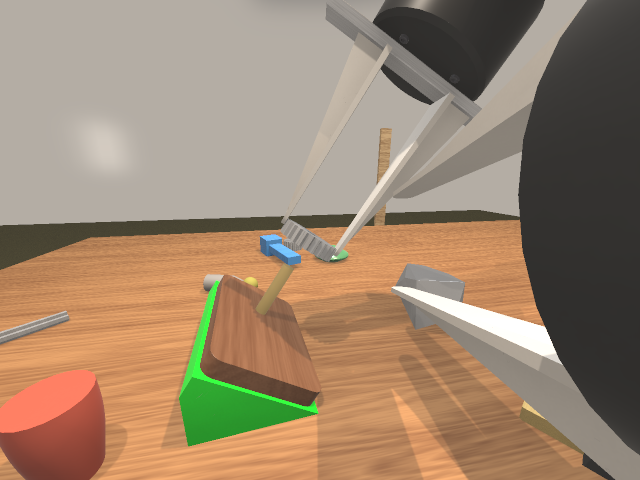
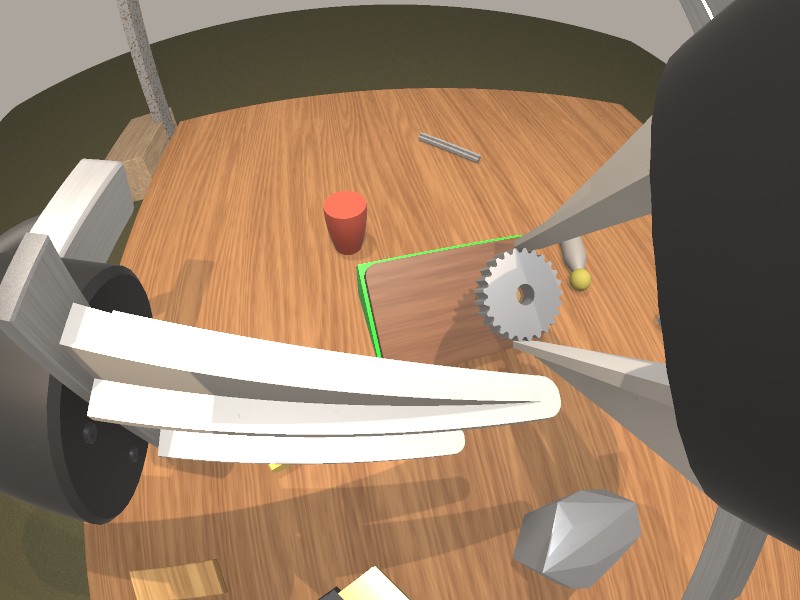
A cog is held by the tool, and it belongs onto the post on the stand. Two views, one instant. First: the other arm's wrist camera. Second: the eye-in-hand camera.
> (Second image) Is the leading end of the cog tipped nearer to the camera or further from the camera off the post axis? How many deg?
0°

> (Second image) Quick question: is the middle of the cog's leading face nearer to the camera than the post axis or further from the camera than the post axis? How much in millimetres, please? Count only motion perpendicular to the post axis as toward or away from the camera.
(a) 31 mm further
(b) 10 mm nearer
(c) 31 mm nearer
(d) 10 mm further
b
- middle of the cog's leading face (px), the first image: (304, 245)
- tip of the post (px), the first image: (288, 266)
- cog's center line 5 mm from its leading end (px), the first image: (308, 239)
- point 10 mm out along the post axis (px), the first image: (296, 255)
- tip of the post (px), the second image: (513, 295)
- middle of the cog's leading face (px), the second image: (514, 295)
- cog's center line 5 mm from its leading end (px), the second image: (520, 294)
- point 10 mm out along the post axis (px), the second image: (522, 295)
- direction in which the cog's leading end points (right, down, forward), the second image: [-0.19, 0.02, 0.98]
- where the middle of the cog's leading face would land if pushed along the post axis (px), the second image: (494, 296)
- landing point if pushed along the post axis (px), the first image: (289, 270)
